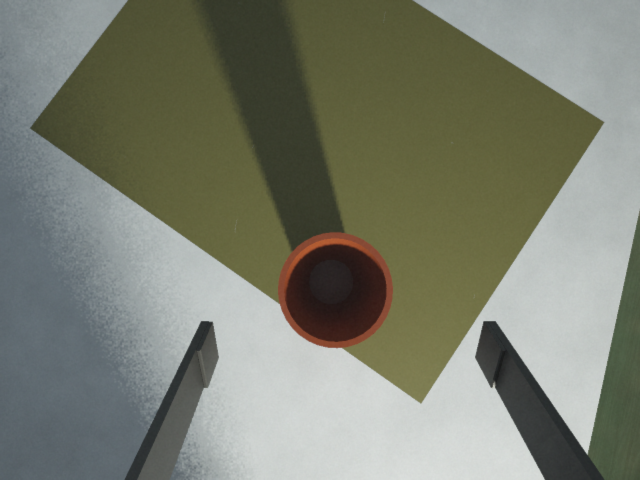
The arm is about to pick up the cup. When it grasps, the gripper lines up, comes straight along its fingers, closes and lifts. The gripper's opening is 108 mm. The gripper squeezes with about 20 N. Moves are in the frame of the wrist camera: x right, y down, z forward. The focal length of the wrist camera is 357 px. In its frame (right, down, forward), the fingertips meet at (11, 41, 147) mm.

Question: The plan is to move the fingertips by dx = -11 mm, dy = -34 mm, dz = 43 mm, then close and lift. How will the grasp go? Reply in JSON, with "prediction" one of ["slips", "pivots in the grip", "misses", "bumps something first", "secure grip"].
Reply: {"prediction": "misses"}

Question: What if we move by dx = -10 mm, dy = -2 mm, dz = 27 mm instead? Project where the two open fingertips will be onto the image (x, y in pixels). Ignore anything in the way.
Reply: (212, 320) and (434, 320)

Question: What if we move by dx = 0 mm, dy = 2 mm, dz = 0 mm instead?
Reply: (216, 344) and (478, 344)

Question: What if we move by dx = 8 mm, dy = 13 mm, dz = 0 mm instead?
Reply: (235, 370) and (498, 370)

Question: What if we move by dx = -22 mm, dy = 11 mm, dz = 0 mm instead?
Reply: (163, 366) and (425, 366)
